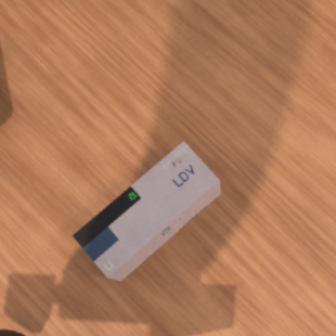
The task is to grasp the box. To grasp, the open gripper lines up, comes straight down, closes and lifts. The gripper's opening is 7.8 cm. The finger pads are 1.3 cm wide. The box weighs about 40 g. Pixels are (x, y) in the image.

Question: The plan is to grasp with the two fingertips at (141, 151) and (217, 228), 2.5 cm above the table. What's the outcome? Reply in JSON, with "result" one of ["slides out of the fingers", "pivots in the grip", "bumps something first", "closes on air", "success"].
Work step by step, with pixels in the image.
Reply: Way in: clear.
The fingers overlap it by 1.9 cm from their tips.
Width at the pads: 3.6 cm
Once gripped, the pads press on it head-on.
Weight: about 40 g
Center of mass: (151, 213), 2.5 cm horizontally from the middle of where it's gripped
The pads can hold that.
Answer: {"result": "success"}
